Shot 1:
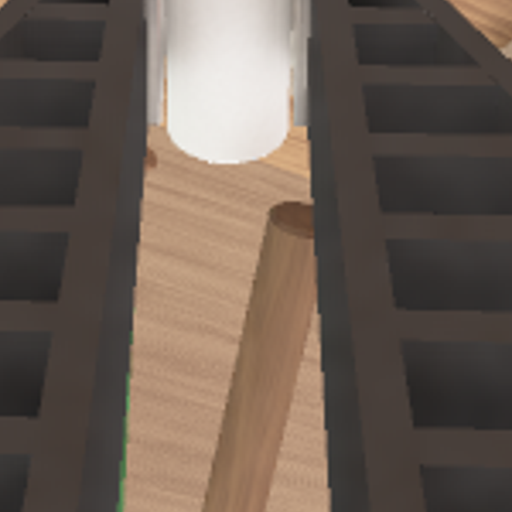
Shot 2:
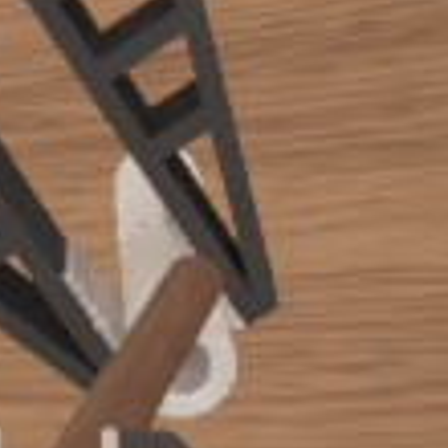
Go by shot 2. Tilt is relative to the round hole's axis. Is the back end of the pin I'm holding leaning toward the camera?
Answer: Yes.

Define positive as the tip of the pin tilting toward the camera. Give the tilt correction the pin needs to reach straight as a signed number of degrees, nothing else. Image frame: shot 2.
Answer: 4.9

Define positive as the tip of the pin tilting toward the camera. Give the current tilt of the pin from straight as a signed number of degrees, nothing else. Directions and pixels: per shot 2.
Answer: -4.9

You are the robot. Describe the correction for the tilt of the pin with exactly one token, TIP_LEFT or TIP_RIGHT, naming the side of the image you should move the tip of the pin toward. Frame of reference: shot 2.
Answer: TIP_LEFT

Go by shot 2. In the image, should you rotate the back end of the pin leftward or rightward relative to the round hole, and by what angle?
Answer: Rightward, 13.3°

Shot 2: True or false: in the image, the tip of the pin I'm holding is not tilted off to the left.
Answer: True

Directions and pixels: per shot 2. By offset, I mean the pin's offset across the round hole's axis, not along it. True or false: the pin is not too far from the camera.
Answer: True

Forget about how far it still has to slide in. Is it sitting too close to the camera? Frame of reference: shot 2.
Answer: Yes

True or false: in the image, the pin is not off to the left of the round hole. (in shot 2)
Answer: True

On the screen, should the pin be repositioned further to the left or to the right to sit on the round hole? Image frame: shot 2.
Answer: It should be repositioned further to the left.
